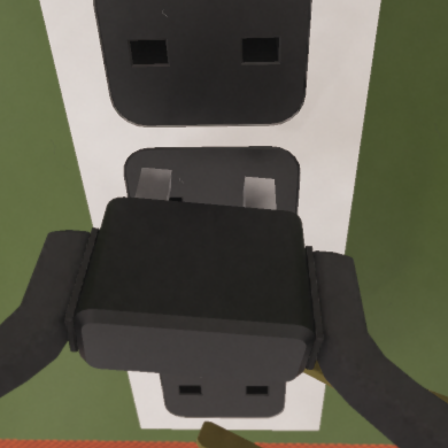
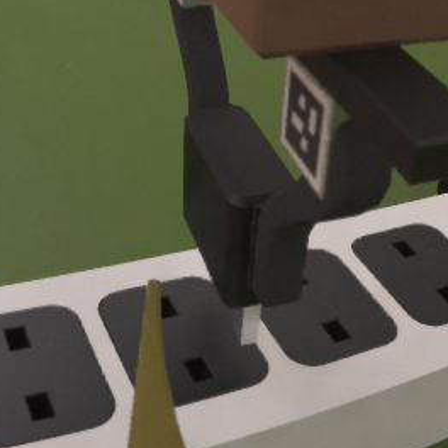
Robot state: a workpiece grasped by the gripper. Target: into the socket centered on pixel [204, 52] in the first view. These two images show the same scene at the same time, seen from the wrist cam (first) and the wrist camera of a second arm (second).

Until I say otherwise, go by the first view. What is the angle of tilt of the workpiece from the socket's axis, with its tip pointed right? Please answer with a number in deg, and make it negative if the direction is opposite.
-0.6
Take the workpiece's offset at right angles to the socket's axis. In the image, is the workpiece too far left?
No
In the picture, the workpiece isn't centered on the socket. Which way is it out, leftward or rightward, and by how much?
Rightward, 3.8 mm
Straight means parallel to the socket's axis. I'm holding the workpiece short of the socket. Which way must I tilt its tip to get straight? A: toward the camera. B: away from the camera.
B
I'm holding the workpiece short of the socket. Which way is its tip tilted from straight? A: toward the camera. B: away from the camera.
A
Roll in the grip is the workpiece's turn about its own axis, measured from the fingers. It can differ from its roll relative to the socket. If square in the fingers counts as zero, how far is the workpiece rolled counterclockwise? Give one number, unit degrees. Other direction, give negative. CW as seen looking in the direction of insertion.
0.0
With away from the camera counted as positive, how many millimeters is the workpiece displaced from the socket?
25.0 mm
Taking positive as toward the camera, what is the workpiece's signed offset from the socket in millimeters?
-25.0 mm
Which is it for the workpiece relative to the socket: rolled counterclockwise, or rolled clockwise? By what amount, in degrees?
Clockwise, 7.0°
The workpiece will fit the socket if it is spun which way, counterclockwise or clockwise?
counterclockwise
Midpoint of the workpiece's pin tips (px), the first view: x=208, y=179
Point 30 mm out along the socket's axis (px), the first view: x=192, y=125
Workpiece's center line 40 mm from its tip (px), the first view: x=195, y=329
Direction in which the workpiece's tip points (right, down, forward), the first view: [0.03, -0.69, 0.73]
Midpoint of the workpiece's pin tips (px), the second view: x=229, y=304
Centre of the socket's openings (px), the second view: x=314, y=302
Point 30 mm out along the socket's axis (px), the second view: x=336, y=208
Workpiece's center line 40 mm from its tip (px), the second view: x=238, y=166
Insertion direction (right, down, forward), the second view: [-0.07, 0.86, 0.51]
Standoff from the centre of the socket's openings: 6.9 mm
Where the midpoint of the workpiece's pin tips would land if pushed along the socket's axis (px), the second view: x=226, y=324
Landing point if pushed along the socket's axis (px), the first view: x=209, y=162
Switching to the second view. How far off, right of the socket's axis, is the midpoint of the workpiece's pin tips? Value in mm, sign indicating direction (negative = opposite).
-20.8
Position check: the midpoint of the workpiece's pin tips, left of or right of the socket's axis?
Left
